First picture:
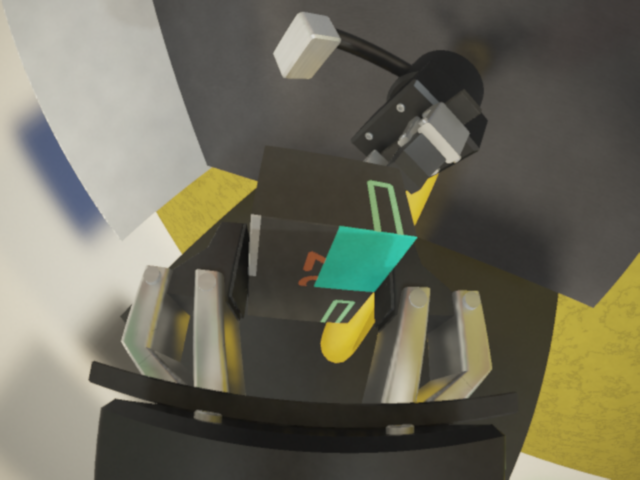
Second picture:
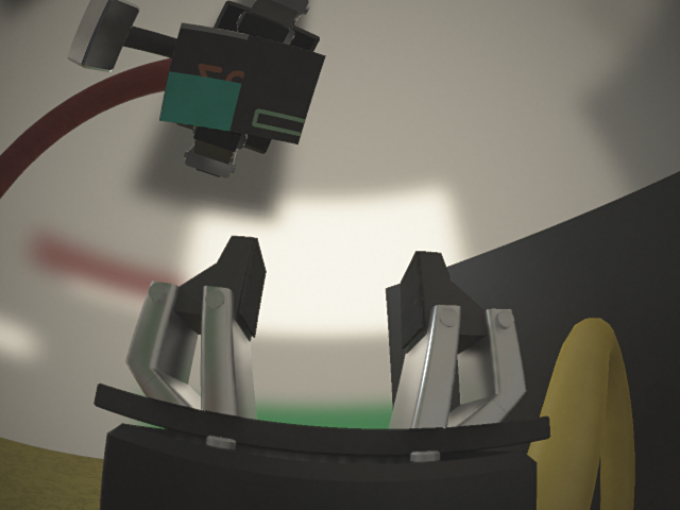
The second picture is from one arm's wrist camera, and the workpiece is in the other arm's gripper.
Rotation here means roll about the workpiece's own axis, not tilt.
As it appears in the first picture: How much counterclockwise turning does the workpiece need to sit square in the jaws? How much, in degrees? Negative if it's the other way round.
8

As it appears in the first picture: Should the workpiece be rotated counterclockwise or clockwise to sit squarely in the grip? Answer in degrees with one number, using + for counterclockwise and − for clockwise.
8

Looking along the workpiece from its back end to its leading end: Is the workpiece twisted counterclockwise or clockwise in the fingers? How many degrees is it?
8 degrees clockwise

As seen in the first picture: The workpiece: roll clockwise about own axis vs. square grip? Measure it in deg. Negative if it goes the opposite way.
8

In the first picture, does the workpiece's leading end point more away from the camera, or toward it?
Away
